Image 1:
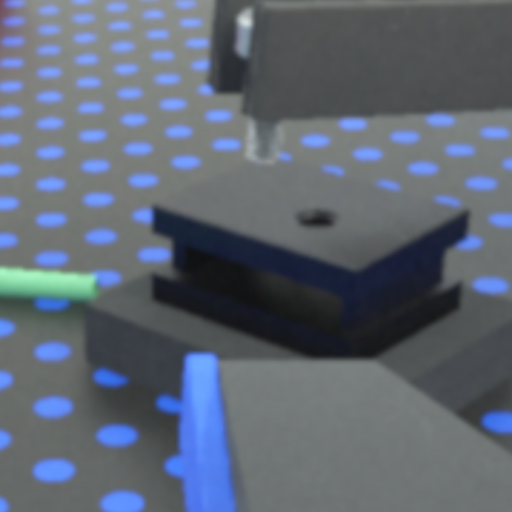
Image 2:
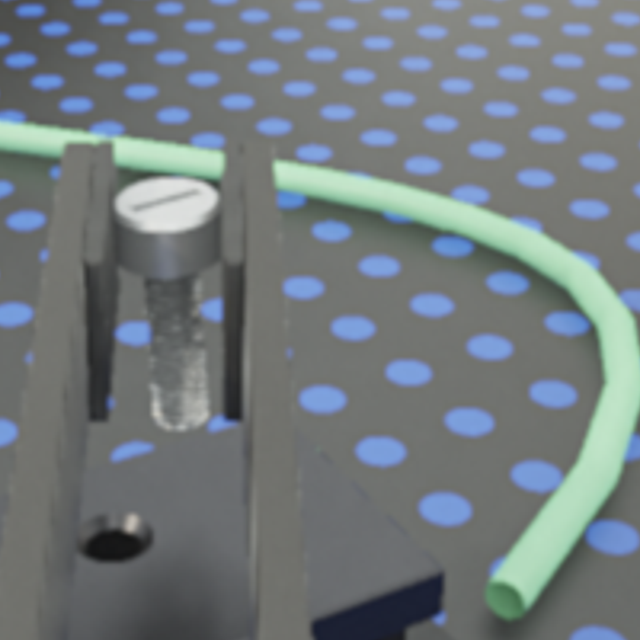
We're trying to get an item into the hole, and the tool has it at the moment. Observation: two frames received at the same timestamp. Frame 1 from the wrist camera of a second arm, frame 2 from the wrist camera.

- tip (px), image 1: (263, 157)
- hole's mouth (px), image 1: (317, 218)
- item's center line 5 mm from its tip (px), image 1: (265, 130)
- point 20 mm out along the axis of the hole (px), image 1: (322, 110)
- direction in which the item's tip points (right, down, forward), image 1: [0.04, 0.83, 0.55]
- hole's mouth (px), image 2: (113, 537)
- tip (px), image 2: (181, 415)
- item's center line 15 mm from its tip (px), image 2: (172, 293)
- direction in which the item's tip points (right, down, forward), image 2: [0.06, 0.92, 0.38]
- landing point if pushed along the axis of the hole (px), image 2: (182, 494)
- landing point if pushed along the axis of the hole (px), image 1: (261, 210)

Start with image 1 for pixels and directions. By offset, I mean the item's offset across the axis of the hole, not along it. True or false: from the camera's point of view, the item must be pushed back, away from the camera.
False

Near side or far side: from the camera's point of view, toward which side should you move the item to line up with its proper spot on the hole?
Near side

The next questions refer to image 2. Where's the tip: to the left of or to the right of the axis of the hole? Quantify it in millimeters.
right, 7.6 mm

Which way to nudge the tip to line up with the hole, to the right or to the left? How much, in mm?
left, 7.6 mm

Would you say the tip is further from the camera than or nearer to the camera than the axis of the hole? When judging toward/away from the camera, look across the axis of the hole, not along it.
further

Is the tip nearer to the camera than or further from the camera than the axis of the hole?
further
